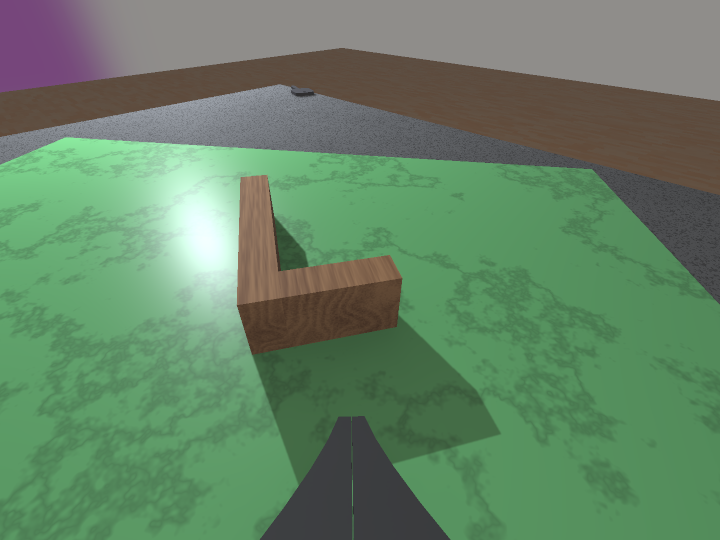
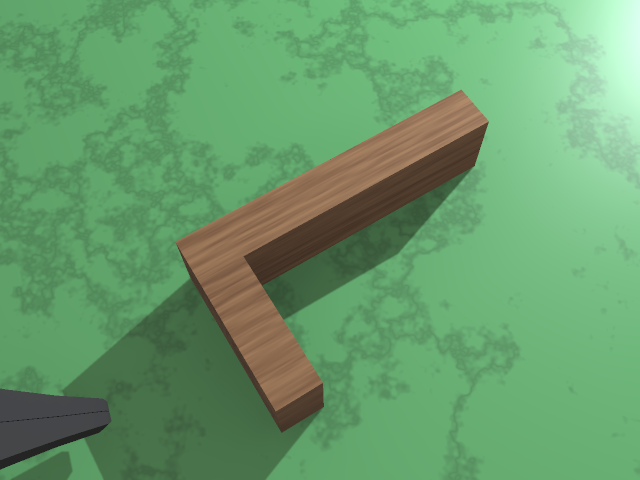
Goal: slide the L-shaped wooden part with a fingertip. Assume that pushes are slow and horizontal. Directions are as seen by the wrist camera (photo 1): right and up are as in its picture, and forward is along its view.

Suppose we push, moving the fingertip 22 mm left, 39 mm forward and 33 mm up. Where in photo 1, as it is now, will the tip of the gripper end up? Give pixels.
(301, 305)

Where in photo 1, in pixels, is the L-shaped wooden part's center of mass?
(281, 261)

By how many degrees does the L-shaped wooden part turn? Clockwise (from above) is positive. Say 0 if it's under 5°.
0

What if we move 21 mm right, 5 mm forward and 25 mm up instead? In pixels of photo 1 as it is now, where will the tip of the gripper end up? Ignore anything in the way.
(417, 338)

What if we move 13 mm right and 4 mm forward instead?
(393, 419)

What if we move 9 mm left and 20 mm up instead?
(323, 358)

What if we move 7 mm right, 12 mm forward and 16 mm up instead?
(373, 362)

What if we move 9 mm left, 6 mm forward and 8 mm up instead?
(324, 392)
